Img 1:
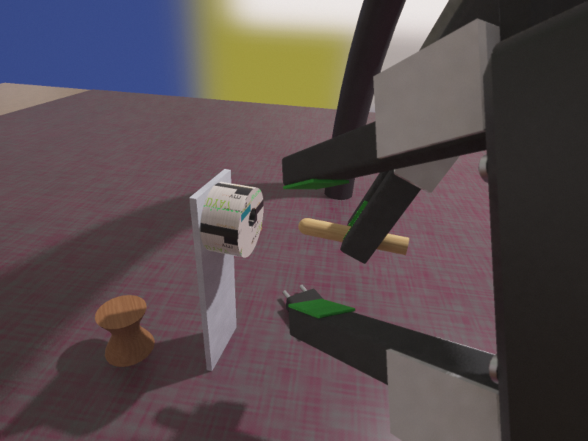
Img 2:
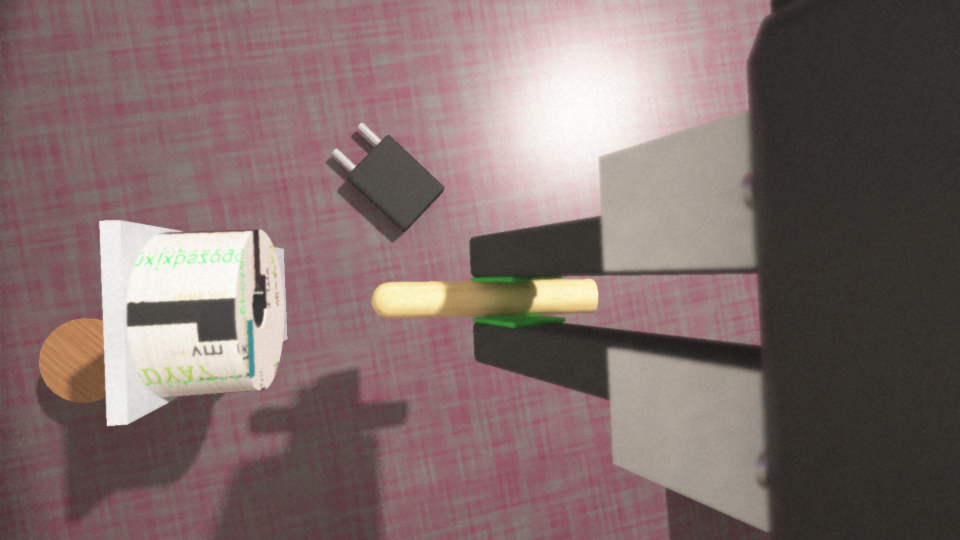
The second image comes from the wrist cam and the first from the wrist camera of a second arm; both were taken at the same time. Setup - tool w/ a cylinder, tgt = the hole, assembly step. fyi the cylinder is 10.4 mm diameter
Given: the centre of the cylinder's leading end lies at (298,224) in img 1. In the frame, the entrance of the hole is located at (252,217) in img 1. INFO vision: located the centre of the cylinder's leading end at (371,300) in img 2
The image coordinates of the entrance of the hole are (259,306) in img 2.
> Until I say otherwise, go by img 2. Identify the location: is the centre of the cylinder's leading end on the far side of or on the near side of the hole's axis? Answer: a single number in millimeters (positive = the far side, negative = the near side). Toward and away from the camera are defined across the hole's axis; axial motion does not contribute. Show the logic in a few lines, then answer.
Img 2: leading end at (371,300), hole at (259,306)
Img 1: leading end at (298,224), hole at (252,217)
Let g be the gap along the axis, d the offset away from img 2's camera, and s the offset downward in img 2
s ≈ 0.1 mm
In img 2 it looks 29.4 mm out along the axis: 0.96 g + 0.28 d = 29.4
In img 1 it looks -0.7 mm across the axis (down is positive): 0.88 d + 0.47 s = -0.7
Solving: g = 30.9 mm, d = -0.8 mm
Answer: -0.8
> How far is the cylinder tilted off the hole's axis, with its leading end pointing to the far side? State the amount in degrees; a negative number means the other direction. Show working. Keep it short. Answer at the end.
If it were straight, the cylinder would be seen about 85° from end-on
It's seen about 85° from end-on
Its back end leans 85 - 85 = 0°
Answer: 0
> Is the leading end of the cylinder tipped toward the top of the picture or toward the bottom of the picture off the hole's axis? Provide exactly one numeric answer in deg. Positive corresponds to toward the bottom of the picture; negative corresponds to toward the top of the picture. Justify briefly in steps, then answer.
Leading end at (371,300)
50 mm back along its center line: (541,297)
If it were straight, that would be at (541,291)
The difference has a component of 5.3 px toward the bottom of the picture
At about 3.34 px/mm, that's 5.3 / 3.34 = 1.6 mm
Its back end leans asin(1.6 / 50) = 2° that way, so its leading end points toward the top of the picture
Answer: -2
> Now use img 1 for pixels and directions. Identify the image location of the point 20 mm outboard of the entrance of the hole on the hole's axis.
(282,223)
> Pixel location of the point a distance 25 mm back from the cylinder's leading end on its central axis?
(338,232)
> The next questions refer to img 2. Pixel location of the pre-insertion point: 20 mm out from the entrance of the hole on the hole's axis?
(333,302)
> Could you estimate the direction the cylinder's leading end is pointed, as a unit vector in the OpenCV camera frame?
[-0.99, 0.01, -0.14]
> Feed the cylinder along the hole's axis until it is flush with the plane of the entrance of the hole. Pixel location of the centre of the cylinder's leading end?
(258,306)
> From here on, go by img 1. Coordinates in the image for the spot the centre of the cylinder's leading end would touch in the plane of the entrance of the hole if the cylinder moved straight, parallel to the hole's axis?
(252,216)
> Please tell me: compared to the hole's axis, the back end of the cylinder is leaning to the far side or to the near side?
near side
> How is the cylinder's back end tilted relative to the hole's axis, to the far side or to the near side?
near side
